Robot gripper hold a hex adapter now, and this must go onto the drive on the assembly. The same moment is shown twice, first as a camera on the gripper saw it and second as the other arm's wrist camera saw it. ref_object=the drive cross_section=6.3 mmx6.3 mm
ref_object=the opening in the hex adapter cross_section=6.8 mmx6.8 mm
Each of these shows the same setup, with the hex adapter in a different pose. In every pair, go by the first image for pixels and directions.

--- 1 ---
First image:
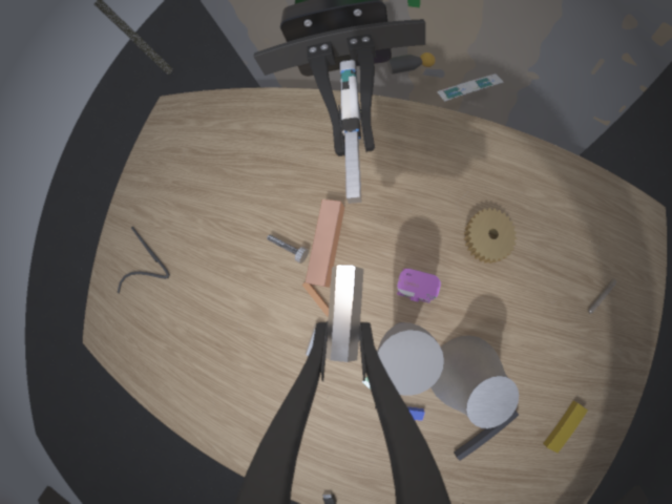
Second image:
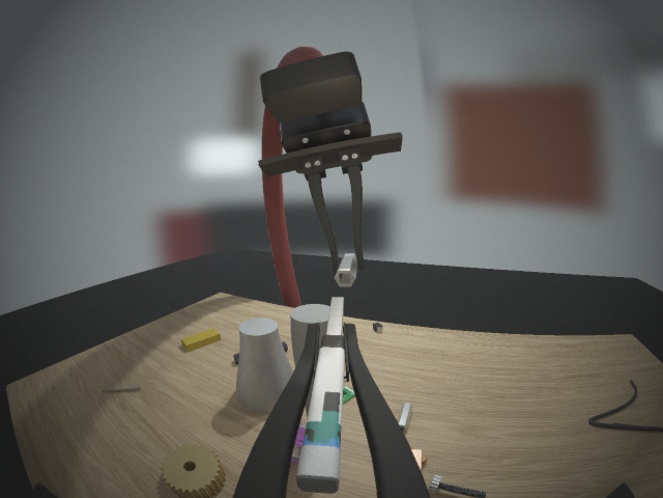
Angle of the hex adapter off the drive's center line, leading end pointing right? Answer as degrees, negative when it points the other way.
4.6
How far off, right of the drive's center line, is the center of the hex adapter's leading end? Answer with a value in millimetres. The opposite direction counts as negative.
-3.4
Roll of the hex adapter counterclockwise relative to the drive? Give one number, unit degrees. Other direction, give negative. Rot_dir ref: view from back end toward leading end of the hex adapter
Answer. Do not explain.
-2.7
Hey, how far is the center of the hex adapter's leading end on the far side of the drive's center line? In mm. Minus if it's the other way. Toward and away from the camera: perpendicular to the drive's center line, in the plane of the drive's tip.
-1.0

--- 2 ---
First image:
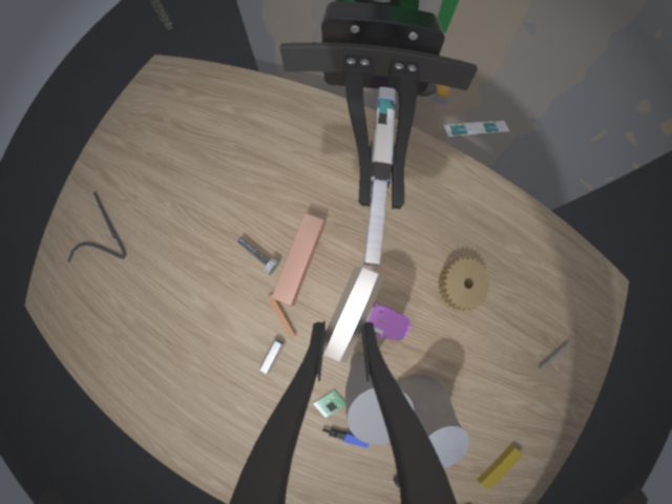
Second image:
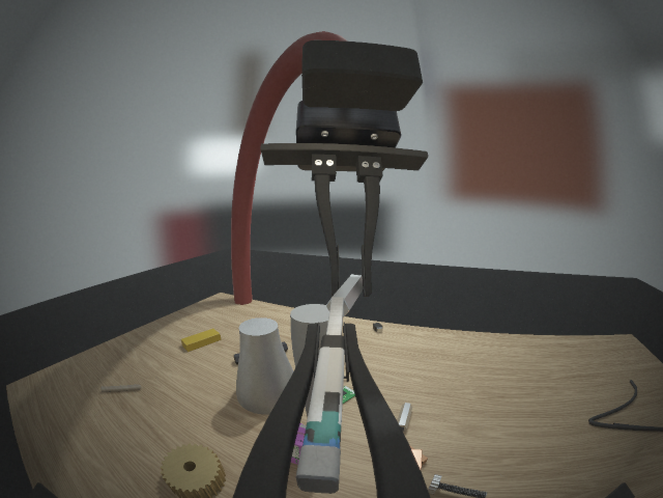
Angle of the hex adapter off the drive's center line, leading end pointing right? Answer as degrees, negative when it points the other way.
16.0
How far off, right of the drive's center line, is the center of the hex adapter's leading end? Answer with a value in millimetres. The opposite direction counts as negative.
-0.4
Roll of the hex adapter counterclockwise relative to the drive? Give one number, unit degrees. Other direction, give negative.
1.4
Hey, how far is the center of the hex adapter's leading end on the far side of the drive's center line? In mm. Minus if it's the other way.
4.4

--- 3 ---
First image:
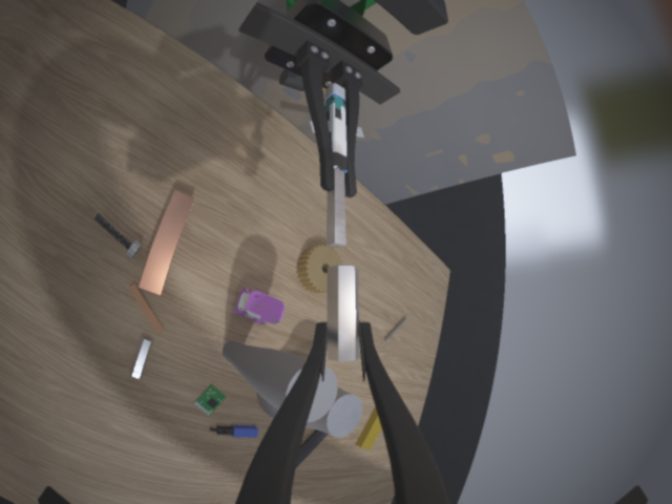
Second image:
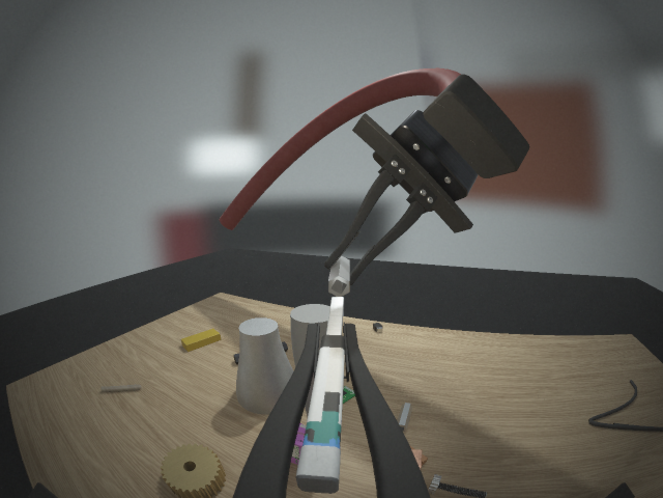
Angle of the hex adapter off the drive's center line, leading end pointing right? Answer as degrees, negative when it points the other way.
0.2
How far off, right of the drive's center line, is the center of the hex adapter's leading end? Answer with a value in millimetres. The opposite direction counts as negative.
2.9
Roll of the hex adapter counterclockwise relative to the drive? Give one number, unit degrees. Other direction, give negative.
28.5
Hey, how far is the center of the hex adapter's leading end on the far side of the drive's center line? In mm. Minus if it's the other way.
-3.5
